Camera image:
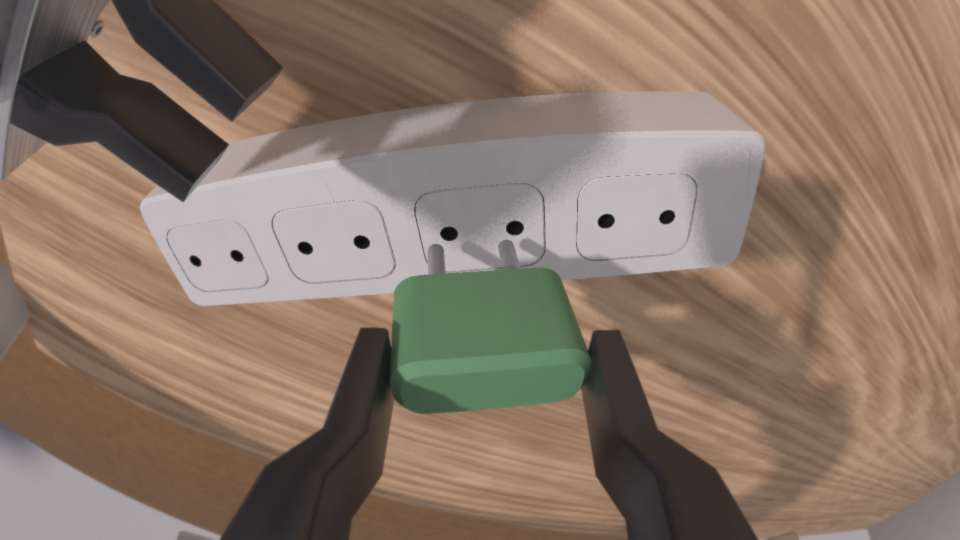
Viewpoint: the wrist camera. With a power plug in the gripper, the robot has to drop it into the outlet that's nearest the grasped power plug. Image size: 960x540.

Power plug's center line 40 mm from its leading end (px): (489, 361)
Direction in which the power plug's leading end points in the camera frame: [-0.11, -0.62, 0.78]
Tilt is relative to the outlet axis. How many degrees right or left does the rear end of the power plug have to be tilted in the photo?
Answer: 7° left.
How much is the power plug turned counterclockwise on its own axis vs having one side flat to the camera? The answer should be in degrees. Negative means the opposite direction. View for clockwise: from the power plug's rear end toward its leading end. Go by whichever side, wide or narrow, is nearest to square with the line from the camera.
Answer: -7
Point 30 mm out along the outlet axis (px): (481, 304)
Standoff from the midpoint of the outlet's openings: 8.6 mm
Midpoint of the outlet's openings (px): (481, 230)
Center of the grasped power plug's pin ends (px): (470, 247)
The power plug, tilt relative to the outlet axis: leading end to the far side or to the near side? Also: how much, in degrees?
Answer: Far side, 1 degree
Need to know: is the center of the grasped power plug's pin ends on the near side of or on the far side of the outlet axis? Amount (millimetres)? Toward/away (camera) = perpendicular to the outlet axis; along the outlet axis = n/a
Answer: Near side, 0.6 mm
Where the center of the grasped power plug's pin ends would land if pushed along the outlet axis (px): (471, 229)
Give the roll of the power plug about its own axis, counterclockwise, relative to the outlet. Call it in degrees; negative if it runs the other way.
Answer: -7
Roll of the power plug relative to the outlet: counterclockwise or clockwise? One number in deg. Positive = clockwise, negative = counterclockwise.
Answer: 7
